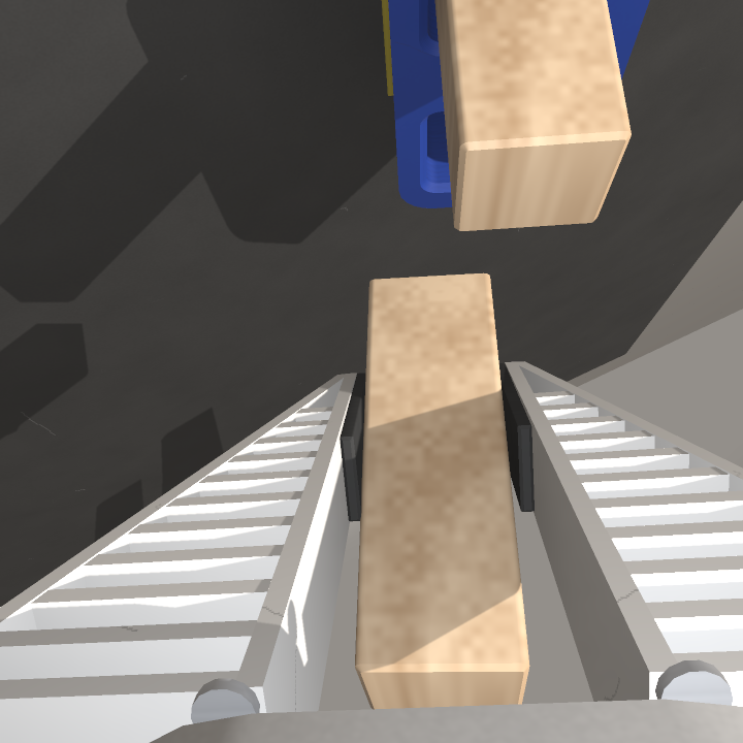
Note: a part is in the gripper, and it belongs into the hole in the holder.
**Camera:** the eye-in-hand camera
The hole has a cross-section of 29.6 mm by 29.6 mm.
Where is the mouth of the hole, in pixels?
(487, 152)

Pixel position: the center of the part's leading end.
(431, 314)

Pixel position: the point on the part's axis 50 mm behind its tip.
(437, 514)

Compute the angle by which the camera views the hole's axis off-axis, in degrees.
54.9 degrees

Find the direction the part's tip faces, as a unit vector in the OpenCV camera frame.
[0.03, -0.79, 0.61]

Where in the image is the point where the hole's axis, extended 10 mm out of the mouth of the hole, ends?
(490, 186)

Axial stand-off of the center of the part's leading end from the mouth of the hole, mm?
44 mm

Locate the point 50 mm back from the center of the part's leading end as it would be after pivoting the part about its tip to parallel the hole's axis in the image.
(446, 538)

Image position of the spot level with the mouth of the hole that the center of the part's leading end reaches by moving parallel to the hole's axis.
(419, 149)

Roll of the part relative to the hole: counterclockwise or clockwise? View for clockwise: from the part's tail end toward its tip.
Counterclockwise

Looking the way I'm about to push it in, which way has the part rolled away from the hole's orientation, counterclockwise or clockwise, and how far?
Counterclockwise, 2.0°.

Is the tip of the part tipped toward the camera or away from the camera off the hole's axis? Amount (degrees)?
Away, 18.6 degrees

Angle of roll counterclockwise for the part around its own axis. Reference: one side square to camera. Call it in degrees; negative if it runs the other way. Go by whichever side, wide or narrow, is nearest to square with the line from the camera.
1.0

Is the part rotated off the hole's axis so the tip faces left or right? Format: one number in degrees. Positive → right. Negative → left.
0.6

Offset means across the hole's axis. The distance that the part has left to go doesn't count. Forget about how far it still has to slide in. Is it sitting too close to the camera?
Yes

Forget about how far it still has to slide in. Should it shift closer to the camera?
No

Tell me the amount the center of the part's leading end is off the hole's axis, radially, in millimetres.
17 mm
